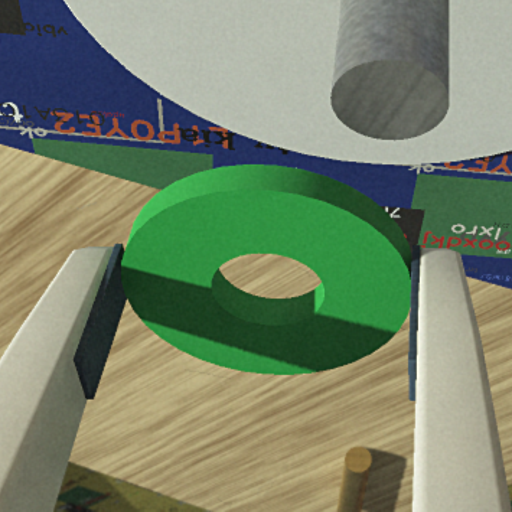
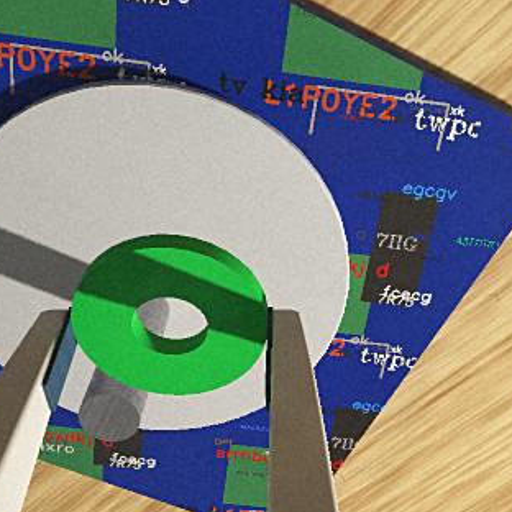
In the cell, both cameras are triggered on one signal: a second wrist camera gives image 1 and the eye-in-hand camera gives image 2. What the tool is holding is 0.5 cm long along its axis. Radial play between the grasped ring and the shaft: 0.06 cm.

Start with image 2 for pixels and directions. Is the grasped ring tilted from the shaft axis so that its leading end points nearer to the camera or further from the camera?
nearer
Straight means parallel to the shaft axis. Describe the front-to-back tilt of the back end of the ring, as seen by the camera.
Leaning away from the camera
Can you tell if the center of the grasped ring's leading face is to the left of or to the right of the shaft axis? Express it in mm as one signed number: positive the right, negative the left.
7.0
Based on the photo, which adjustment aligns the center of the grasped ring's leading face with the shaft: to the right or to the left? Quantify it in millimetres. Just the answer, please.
left, 7.0 mm
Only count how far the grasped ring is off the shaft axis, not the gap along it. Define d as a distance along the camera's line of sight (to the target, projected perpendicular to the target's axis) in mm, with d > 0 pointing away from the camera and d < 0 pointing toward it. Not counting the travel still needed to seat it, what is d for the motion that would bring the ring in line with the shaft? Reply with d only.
37.8
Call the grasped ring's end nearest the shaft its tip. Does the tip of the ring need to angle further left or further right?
Further right
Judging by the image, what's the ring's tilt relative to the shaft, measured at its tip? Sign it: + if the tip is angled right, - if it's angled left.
-2°
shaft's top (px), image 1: [390, 101]
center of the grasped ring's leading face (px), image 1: [272, 263]
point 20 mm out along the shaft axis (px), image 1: [383, 229]
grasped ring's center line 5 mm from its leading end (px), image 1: [268, 290]
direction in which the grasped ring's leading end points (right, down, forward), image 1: [0.00, -0.65, 0.76]
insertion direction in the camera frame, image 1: [0.00, -0.73, 0.68]
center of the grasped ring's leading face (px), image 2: [173, 311]
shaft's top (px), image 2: [109, 418]
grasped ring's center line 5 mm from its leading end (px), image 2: [170, 326]
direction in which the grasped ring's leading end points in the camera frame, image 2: [0.00, -0.54, 0.84]
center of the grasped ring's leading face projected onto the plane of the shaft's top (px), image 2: [175, 305]
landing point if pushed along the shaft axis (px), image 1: [274, 249]
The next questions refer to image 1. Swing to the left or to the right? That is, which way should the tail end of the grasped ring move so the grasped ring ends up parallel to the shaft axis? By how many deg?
right, 1°
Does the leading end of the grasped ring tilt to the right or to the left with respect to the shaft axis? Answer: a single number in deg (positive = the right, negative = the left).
1
